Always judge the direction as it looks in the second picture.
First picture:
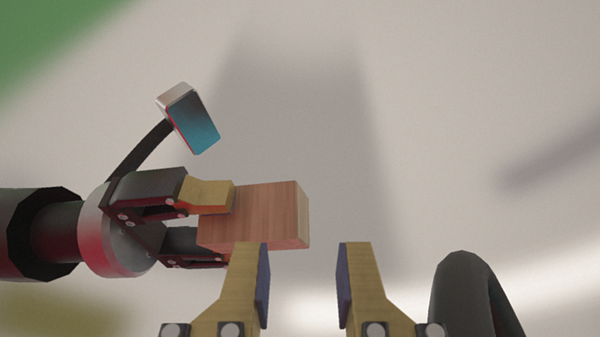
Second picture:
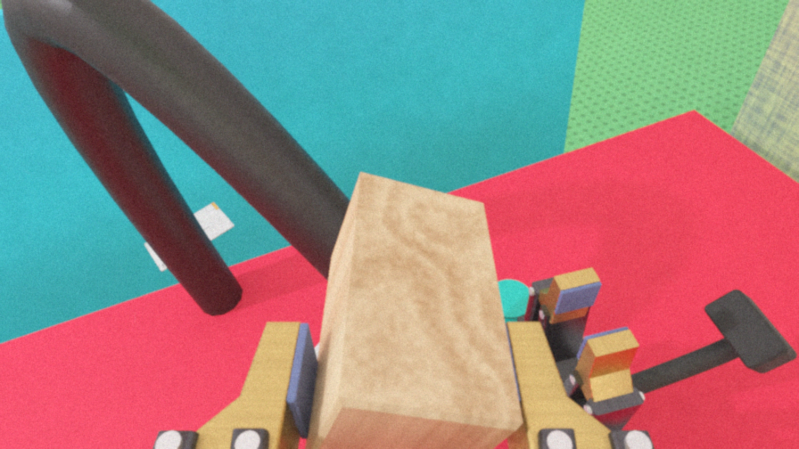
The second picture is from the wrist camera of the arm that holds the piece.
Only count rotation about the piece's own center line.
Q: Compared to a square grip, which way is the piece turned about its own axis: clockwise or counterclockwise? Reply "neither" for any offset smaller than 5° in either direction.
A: Clockwise
